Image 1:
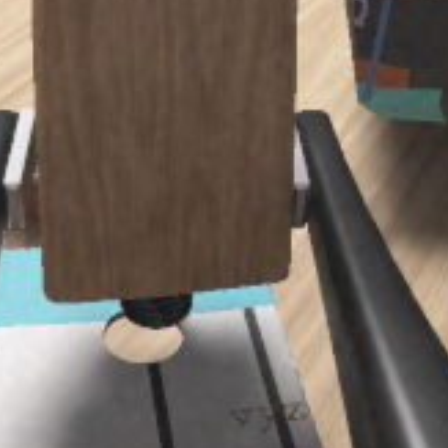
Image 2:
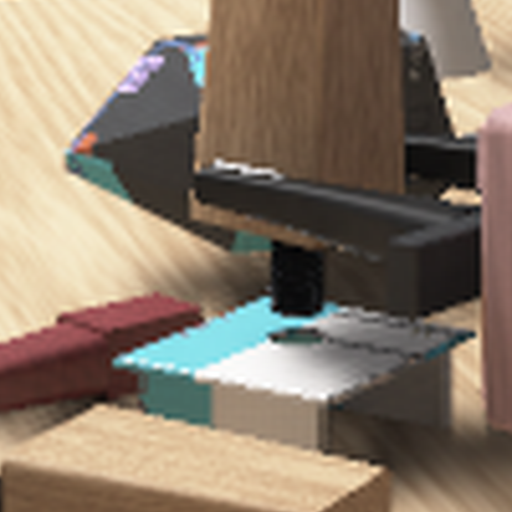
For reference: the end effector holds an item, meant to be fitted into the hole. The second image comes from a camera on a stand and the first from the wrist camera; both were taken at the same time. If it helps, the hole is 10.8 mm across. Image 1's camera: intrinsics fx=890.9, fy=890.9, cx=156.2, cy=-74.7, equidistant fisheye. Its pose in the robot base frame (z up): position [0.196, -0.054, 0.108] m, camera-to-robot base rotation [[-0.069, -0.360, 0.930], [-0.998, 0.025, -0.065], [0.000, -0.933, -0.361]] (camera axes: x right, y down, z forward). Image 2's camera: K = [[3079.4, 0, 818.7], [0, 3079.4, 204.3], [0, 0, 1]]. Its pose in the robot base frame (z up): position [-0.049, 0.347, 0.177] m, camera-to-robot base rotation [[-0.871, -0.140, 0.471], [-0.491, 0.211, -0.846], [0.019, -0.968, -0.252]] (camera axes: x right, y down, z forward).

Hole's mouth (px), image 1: (143, 333)
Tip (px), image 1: (156, 303)
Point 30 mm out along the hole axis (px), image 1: (140, 157)
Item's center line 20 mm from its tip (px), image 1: (155, 195)
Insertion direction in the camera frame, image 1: [0.00, 0.93, 0.36]
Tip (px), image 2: (296, 309)
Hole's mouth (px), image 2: (298, 336)
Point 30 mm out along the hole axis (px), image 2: (294, 169)
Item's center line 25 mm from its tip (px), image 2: (300, 173)
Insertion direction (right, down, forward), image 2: [-0.02, 0.97, 0.25]
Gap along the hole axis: 4.2 mm
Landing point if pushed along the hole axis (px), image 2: (297, 332)
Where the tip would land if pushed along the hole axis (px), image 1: (156, 324)
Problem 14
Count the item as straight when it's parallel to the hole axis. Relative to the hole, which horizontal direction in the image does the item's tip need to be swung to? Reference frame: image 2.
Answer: Right
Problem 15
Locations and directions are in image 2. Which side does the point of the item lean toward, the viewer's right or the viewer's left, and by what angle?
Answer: The viewer's left, 3°
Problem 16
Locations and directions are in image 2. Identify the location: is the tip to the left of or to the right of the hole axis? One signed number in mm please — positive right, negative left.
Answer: -0.2
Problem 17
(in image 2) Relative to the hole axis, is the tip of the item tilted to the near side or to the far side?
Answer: Far side
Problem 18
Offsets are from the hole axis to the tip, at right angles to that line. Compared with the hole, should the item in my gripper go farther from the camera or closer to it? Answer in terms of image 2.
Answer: It should go closer to the camera.
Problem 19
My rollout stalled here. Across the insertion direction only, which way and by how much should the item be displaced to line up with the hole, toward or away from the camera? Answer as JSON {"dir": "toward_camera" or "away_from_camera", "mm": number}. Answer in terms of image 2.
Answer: {"dir": "toward_camera", "mm": 2.6}
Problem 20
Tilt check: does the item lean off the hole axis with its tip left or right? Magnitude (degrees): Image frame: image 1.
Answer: 0°
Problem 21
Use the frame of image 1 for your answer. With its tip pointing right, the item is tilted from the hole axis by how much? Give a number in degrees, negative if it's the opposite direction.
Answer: 0
